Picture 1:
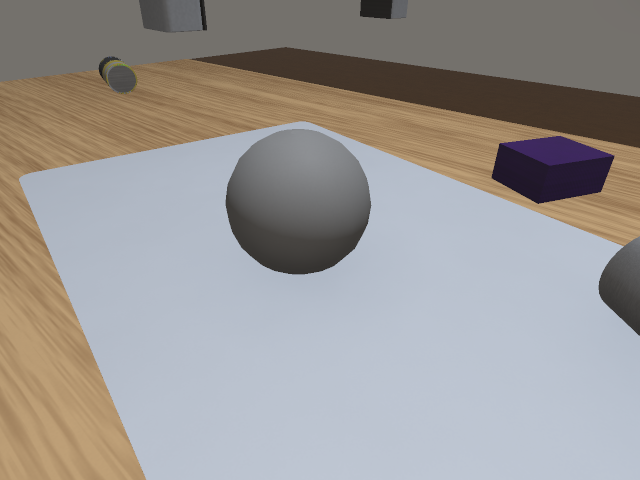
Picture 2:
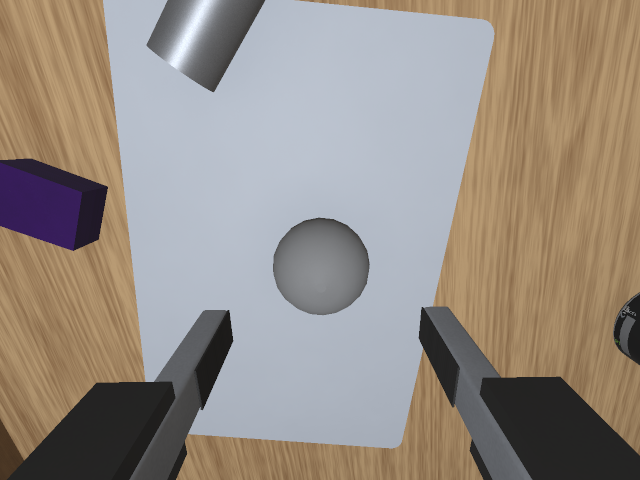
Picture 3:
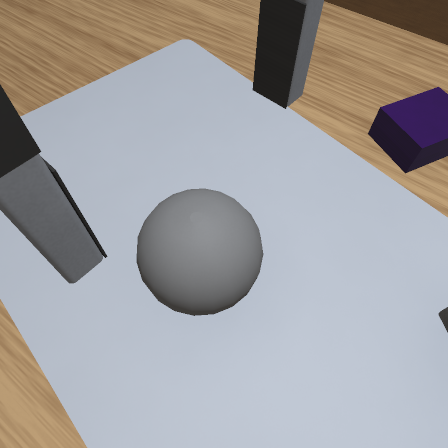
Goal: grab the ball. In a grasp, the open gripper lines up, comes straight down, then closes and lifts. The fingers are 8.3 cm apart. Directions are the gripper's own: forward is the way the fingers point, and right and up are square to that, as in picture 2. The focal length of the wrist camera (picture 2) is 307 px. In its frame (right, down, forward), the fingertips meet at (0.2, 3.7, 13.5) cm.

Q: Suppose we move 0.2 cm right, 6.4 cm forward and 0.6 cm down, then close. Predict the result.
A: It's held firmly, and lifts cleanly.

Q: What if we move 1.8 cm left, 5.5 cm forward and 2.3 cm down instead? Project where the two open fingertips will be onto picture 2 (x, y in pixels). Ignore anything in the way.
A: (231, 307) and (362, 305)

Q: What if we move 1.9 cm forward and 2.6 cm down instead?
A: (247, 348) and (405, 346)

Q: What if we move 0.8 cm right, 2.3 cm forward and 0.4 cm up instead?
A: (259, 292) and (422, 289)

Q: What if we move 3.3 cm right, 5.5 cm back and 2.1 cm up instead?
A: (292, 377) and (627, 373)
